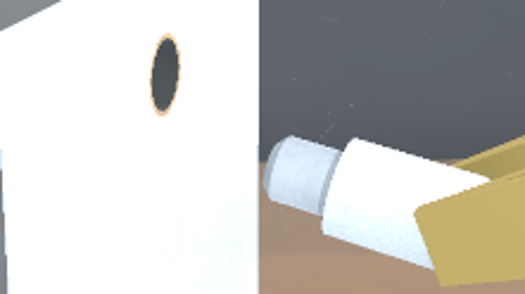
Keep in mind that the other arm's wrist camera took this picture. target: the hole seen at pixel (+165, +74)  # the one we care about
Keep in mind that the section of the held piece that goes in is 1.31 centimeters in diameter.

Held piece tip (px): (271, 165)
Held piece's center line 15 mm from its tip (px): (345, 187)
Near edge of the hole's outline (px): (151, 72)
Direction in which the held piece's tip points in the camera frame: [-0.88, -0.29, 0.38]
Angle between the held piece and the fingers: 34 deg
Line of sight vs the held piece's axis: 77 deg
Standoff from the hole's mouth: 14.3 mm
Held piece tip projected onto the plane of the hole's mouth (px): (202, 157)
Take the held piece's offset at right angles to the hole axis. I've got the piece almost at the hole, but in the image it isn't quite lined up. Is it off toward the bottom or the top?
bottom
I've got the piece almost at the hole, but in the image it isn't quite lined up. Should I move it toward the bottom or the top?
top
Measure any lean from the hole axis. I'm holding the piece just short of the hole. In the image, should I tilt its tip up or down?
Down
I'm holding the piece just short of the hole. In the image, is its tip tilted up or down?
Up
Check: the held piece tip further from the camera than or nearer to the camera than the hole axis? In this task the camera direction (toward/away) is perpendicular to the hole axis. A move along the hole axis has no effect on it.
Further
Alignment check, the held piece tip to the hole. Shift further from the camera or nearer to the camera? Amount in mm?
25.1 mm nearer
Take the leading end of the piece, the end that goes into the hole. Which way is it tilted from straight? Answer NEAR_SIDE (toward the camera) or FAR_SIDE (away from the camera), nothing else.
NEAR_SIDE
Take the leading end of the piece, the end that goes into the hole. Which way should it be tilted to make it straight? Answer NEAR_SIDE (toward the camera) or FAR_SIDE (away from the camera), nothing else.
FAR_SIDE
